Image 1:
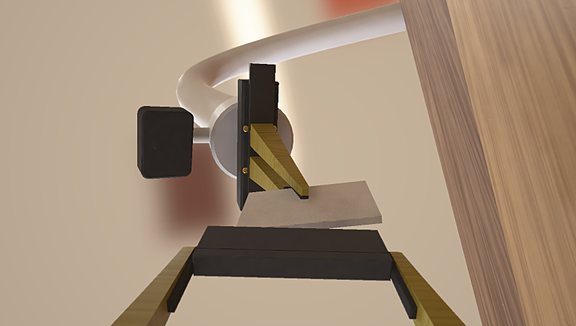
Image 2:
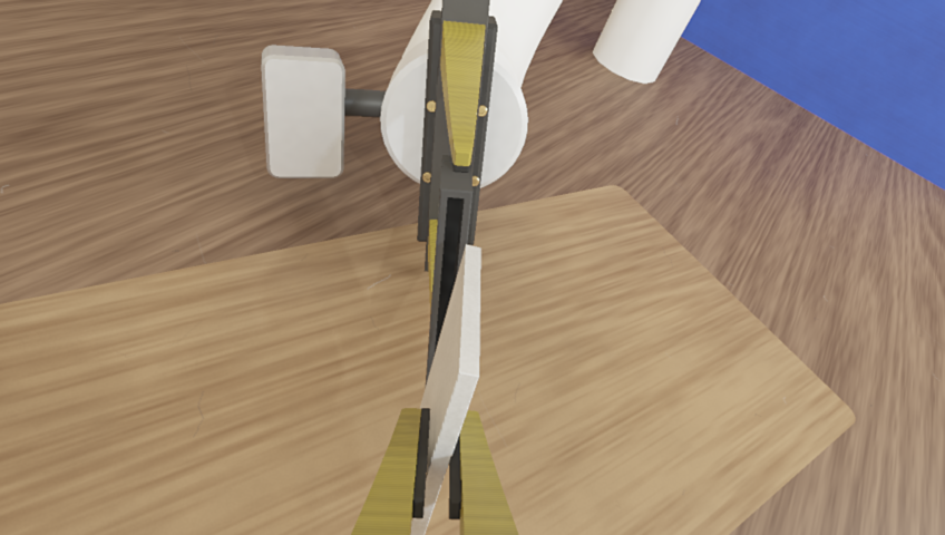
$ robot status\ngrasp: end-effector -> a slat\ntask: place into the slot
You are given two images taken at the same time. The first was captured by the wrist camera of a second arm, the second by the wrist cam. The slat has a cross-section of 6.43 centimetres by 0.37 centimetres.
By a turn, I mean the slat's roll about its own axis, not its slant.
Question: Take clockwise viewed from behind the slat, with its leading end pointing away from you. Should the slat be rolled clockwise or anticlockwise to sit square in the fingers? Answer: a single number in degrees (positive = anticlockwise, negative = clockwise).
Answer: 9.9
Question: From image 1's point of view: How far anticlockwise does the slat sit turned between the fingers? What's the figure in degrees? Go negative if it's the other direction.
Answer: 9.9
